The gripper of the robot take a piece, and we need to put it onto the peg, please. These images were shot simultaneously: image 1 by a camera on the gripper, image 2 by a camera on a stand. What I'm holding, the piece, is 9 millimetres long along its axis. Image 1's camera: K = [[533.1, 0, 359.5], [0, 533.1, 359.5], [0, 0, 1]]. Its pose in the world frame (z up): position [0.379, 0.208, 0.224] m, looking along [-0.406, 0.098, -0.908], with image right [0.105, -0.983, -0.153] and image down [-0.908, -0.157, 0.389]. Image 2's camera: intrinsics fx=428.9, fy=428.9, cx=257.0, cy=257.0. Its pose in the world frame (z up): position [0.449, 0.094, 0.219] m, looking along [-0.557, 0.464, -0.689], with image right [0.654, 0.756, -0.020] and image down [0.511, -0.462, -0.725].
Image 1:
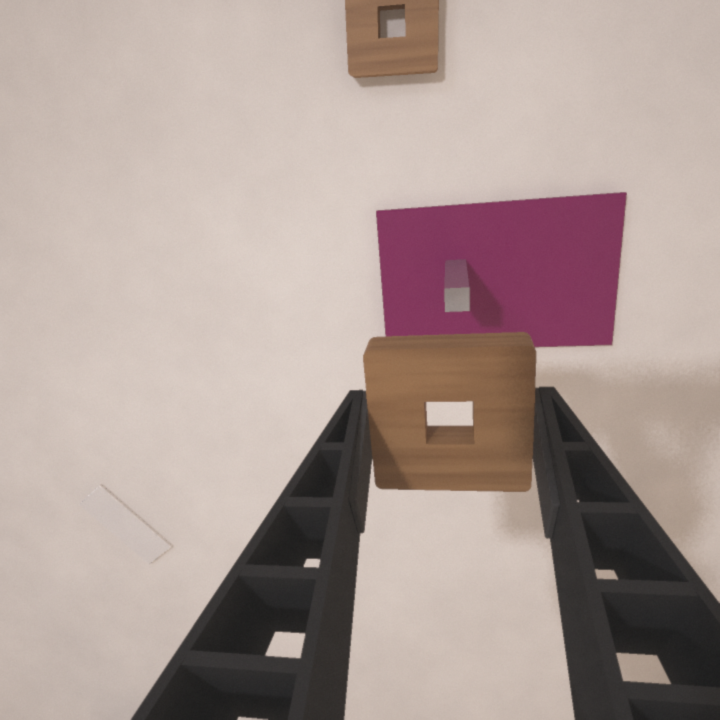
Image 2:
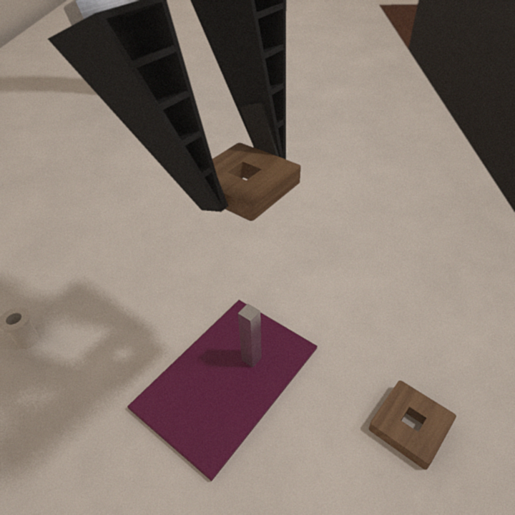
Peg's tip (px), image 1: [457, 299]
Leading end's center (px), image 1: [449, 405]
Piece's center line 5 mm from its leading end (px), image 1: [449, 415]
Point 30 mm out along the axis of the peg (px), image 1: [458, 324]
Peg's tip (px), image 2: [249, 312]
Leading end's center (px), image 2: [245, 187]
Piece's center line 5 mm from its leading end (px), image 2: [244, 177]
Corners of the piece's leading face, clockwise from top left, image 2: [187, 192], [239, 157], [301, 182], [251, 222]
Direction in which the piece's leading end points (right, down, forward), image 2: [0.02, 0.72, 0.69]
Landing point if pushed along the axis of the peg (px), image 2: [251, 308]
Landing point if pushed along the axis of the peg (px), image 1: [449, 302]

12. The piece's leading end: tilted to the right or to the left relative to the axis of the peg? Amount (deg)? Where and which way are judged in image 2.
0°

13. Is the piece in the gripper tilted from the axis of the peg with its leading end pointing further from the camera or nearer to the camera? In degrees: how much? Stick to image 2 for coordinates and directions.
0°

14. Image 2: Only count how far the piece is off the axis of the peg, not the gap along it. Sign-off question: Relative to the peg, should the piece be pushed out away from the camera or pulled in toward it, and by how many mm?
In toward the camera, 3 mm

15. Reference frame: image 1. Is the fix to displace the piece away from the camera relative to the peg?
No
